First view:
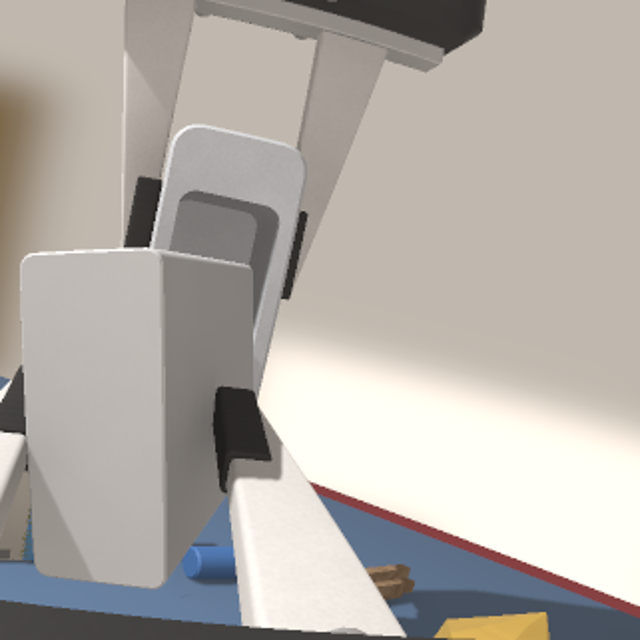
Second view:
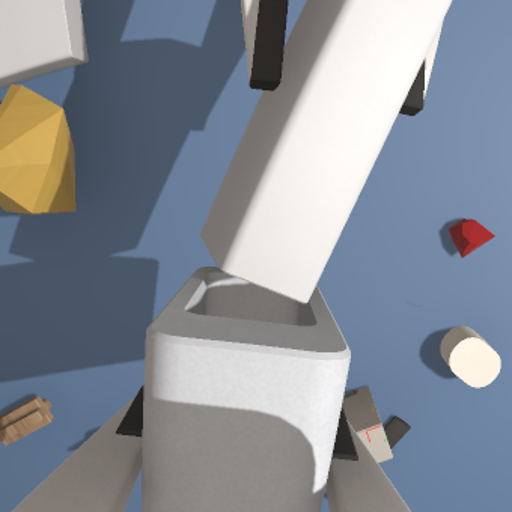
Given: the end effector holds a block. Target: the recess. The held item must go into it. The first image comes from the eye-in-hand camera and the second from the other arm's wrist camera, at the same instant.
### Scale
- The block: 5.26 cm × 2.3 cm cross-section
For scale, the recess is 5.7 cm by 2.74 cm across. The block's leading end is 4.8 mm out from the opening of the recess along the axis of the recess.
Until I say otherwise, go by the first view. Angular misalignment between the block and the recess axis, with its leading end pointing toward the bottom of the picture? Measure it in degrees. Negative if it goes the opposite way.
+3
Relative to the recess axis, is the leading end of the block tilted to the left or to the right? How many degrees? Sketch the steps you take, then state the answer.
Leading end at (210, 364)
50 mm back along its center line: (157, 391)
If it were straight, that would be at (231, 407)
The difference has a component of 73.6 px to the left
At about 5.07 px/mm, that's 73.6 / 5.07 = 14.5 mm
Its rear end leans asin(14.5 / 50) = 17° that way, so its leading end points to the right
Final answer: right, 17°
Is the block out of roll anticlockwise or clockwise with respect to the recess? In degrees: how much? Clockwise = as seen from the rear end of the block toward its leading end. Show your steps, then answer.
Across its leading end, its midline runs from (209, 266) to (210, 459)
Matched to the recess, that would run from (231, 268) to (190, 456)
So it's rolled about 13° anticlockwise
Final answer: anticlockwise, 13°
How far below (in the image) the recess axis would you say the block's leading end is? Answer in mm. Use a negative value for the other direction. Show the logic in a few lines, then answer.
Leading end at (210, 364), recess at (211, 302)
Gap along the axis ≈ 4.8 mm
Pushed straight in, it lands at (209, 361)
Its miss has a component of 59.3 px toward the bottom of the picture
Scale that way ≈ 3.69 px/mm
Offset = 59.3 / 3.69 = 16.1 mm
Final answer: +16.1
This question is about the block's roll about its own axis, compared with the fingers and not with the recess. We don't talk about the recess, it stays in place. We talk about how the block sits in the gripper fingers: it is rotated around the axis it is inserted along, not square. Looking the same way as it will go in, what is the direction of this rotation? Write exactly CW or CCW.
CCW
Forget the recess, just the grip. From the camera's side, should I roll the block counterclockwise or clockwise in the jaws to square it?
clockwise
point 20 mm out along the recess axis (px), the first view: (218, 309)
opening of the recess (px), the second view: (253, 293)
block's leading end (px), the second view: (246, 264)
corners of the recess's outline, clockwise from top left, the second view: (209, 271), (301, 281), (319, 328), (181, 313)
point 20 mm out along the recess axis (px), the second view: (262, 213)
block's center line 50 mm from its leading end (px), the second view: (321, 100)
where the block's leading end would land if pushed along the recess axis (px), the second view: (244, 281)
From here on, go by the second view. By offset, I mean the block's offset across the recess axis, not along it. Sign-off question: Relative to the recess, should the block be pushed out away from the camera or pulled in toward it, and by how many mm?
In toward the camera, 15.9 mm
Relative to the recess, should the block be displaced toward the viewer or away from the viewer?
Toward the viewer
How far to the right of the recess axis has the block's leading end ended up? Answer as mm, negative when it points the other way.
-2.7
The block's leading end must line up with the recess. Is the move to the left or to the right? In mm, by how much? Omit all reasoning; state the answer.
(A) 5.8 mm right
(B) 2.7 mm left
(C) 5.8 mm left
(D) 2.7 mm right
D
